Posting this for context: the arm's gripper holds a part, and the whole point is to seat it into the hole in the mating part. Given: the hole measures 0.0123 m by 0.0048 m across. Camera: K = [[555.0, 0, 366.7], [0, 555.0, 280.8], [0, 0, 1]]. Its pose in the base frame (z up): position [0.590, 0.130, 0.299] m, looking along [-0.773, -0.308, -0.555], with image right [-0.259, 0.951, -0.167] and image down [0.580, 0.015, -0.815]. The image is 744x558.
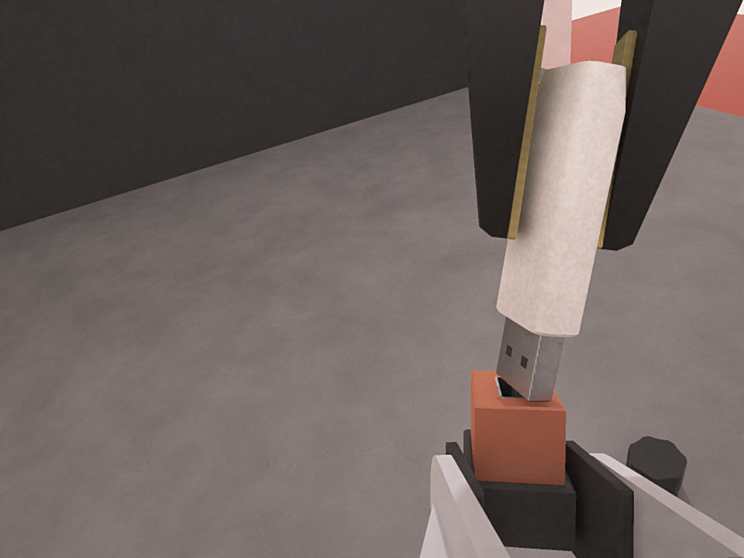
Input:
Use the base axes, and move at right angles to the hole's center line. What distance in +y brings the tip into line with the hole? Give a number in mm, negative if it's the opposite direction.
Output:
-1.8
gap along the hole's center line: 1.1 mm
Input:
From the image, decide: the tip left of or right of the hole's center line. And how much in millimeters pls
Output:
1.6 mm right
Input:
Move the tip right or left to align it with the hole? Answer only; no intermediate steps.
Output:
left
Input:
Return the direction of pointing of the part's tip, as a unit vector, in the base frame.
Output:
[0.43, -0.16, -0.89]
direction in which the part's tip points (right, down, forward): [-0.12, 0.97, 0.22]
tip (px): (522, 387)
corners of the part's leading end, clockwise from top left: (495, 373), (516, 373), (552, 402), (528, 402)
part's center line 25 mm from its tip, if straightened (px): (523, 245)
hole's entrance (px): (512, 387)
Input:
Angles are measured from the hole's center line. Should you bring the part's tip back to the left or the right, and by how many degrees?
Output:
The right, 9°
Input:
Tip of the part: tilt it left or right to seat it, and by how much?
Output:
Right by 9°
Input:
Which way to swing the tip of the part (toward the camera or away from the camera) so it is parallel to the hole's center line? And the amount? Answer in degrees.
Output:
4 degrees toward
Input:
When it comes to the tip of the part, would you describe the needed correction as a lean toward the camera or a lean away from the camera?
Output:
Toward
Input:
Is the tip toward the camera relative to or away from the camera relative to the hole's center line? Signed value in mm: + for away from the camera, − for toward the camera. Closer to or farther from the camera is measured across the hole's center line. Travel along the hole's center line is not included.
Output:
-3.5
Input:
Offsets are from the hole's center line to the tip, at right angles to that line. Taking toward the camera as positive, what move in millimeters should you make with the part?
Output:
-3.5 mm
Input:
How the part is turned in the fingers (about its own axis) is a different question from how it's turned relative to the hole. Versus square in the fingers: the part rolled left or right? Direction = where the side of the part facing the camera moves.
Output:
right
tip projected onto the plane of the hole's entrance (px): (522, 393)
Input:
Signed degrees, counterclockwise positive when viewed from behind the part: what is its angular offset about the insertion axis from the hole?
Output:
+23
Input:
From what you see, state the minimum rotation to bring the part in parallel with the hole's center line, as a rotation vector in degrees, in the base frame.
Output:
[8, -3, 5]
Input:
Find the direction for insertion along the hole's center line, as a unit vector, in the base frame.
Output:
[0.49, 0.00, -0.87]
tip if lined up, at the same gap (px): (512, 380)
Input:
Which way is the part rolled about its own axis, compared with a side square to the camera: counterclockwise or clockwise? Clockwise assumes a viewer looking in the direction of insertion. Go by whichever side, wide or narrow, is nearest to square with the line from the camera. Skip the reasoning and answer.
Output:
counterclockwise
